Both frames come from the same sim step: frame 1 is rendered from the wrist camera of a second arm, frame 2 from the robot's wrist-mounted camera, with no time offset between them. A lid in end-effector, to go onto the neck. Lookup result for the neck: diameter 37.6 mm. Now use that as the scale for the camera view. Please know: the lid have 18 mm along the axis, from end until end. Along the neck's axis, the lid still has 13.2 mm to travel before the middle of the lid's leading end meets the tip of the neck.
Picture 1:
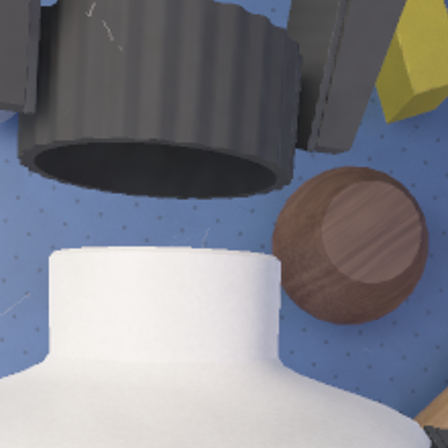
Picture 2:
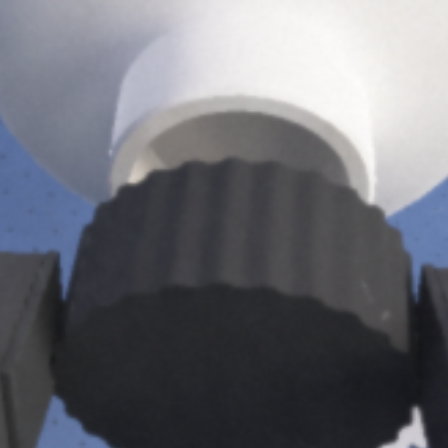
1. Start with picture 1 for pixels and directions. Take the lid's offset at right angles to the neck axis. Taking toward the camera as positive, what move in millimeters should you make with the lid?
1.6 mm
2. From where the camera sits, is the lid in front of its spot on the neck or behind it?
behind
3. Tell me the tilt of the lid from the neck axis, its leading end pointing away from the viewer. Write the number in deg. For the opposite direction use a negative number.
-1
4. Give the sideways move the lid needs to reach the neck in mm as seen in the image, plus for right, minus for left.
+1.7 mm
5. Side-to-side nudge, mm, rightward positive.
1.7 mm
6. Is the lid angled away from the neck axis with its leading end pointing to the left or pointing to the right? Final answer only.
left
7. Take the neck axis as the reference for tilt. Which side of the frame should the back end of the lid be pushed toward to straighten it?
Left
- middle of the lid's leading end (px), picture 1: (156, 174)
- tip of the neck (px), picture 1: (165, 256)
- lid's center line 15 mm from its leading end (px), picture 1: (161, 77)
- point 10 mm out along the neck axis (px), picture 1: (166, 193)
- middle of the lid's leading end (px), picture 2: (244, 278)
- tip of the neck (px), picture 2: (240, 194)
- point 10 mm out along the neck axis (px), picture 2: (238, 249)
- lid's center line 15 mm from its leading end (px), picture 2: (236, 375)
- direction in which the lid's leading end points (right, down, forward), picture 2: [0.05, -0.76, 0.65]
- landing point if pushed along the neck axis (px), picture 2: (247, 205)
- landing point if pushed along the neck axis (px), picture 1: (155, 257)
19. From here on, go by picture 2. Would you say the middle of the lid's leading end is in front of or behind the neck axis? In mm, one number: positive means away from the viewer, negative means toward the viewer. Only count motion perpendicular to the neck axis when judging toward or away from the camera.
2.1
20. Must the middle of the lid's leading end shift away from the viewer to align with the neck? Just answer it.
no
